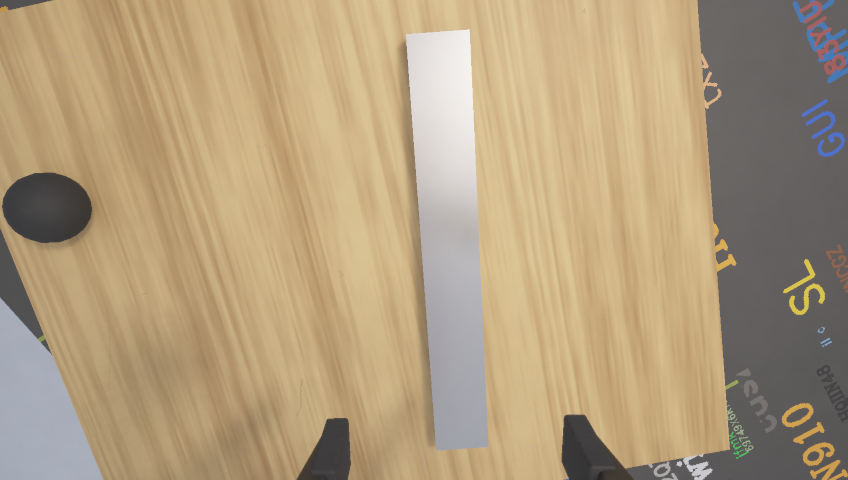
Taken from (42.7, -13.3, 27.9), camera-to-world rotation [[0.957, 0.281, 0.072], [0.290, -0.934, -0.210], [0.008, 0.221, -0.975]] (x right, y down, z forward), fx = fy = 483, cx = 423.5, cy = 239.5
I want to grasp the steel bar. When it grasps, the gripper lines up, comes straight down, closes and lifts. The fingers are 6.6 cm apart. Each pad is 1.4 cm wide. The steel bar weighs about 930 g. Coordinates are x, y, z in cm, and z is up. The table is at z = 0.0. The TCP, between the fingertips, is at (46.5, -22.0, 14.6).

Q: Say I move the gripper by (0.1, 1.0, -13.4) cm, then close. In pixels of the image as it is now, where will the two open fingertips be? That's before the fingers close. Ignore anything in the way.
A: (388, 281) and (502, 280)

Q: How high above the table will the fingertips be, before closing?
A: 1.2 cm

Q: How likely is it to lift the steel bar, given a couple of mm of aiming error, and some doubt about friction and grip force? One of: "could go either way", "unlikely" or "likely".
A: could go either way

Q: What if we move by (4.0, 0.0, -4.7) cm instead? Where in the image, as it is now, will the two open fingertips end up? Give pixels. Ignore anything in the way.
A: (460, 395) and (620, 392)

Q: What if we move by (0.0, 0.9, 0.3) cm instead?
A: (356, 422) and (574, 419)

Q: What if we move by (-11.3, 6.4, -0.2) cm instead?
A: (5, 131) and (250, 128)

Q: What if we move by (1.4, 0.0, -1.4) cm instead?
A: (395, 426) and (589, 423)
